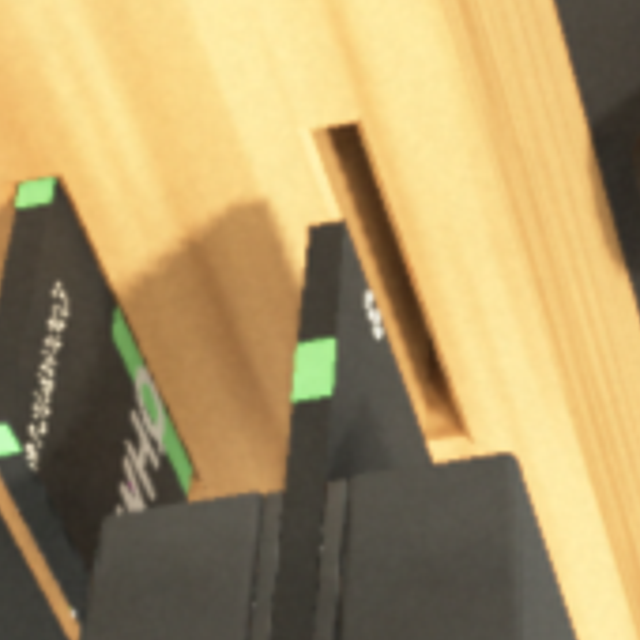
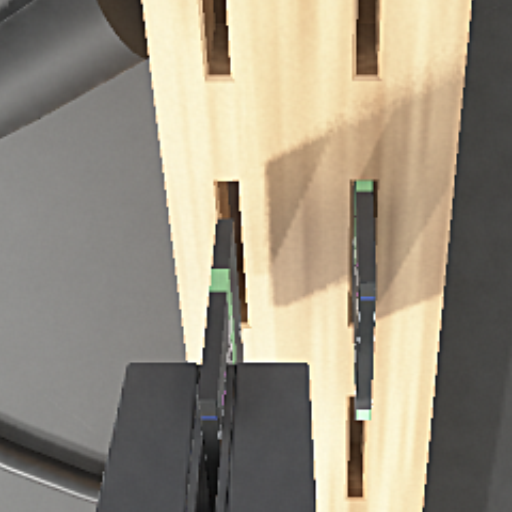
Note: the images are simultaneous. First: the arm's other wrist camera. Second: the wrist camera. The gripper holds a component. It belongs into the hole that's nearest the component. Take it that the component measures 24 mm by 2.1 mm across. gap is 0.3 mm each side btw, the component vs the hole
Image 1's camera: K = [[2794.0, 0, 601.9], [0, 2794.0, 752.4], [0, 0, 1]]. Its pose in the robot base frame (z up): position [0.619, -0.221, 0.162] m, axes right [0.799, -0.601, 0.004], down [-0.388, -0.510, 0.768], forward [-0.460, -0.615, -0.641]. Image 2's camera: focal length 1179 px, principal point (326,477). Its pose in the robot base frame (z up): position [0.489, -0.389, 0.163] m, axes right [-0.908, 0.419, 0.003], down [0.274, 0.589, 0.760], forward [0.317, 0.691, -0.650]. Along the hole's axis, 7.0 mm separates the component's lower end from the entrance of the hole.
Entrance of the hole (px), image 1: (391,296)
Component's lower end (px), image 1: (386,379)
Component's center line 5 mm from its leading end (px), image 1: (382,440)
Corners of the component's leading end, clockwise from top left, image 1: (308,222), (345,216), (456,520), (423,526)
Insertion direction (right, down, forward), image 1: [0.00, -0.77, 0.64]
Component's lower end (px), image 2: (231,291)
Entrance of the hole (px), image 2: (233,258)
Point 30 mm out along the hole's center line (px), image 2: (221,417)
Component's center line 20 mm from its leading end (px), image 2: (221,399)
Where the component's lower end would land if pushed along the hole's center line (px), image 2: (233,257)
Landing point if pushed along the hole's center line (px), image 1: (391,298)
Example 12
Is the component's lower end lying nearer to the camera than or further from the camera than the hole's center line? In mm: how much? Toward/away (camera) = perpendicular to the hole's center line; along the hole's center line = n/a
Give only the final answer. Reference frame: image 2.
0.1 mm nearer
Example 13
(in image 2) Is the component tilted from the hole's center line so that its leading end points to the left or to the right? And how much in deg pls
0.3° right
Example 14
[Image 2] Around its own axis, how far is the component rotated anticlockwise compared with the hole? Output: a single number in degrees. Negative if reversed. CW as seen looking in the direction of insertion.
0.0
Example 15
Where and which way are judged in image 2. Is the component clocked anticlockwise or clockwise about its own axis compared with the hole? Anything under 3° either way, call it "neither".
neither
